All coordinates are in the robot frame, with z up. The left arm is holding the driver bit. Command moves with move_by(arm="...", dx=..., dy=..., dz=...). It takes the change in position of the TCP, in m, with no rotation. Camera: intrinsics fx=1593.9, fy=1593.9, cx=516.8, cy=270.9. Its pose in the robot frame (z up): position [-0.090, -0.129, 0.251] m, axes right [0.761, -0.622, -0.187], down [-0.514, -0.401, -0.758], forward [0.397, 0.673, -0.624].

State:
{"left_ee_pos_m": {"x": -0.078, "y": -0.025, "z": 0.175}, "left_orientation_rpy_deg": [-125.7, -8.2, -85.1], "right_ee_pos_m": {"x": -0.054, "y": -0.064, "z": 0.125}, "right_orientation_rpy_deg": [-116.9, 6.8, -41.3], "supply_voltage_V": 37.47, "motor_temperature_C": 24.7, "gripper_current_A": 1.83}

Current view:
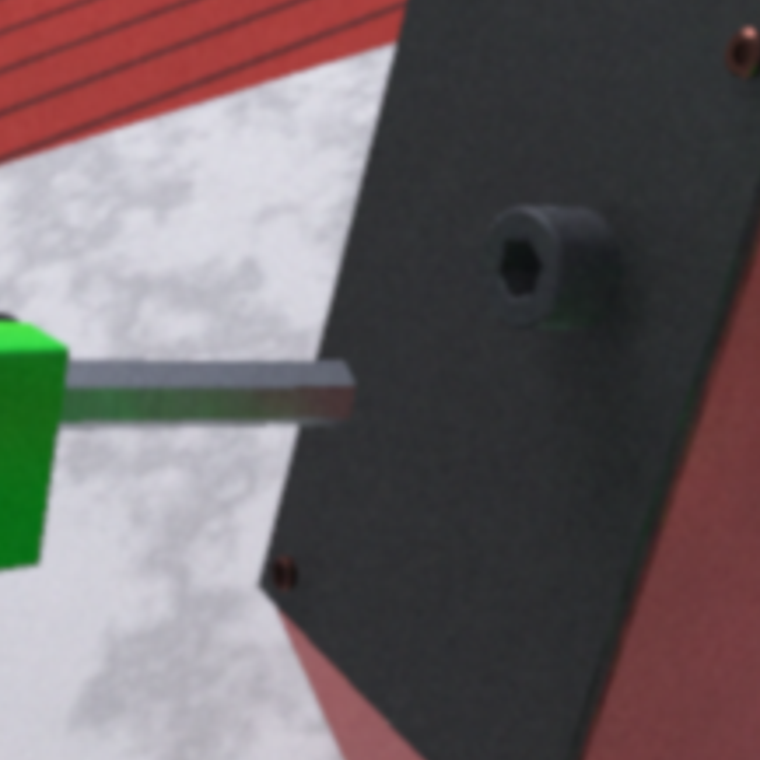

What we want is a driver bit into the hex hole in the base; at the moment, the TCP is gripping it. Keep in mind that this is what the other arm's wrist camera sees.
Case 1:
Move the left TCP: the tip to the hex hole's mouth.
move_by(arm="left", dx=0.020, dy=0.000, dz=0.001)
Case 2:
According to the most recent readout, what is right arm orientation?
[-116.9, 6.8, -41.3]
